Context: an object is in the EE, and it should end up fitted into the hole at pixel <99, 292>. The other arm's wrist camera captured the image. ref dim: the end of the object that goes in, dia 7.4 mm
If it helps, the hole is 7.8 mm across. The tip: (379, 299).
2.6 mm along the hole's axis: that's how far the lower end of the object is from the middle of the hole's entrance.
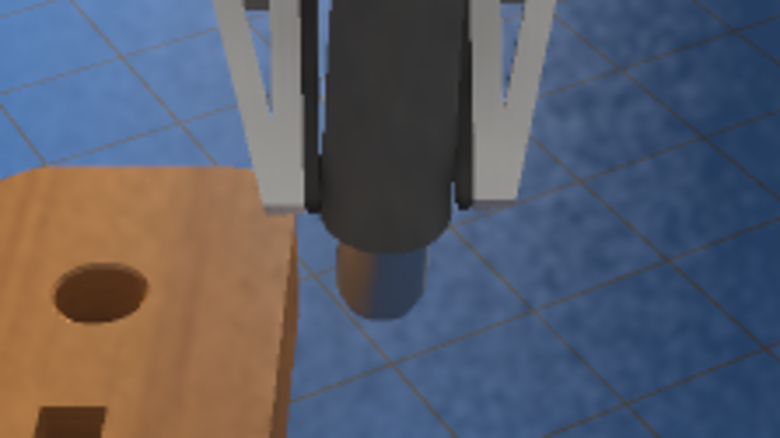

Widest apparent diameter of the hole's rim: 92 px
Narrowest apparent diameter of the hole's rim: 56 px
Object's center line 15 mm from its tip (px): (388, 142)
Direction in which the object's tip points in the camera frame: [-0.03, 0.70, 0.71]
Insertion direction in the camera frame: [0.03, 0.70, 0.71]
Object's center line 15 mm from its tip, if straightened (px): (377, 143)
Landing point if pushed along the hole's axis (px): (380, 324)
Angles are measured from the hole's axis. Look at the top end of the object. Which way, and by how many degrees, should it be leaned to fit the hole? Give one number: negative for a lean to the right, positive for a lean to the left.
+3.4°
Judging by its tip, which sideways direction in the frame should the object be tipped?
Right
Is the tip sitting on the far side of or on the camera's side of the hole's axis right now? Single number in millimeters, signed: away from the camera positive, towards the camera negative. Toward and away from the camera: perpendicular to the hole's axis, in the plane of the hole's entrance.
-7
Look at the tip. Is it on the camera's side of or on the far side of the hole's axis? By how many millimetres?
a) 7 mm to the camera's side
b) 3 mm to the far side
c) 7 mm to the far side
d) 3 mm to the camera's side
a
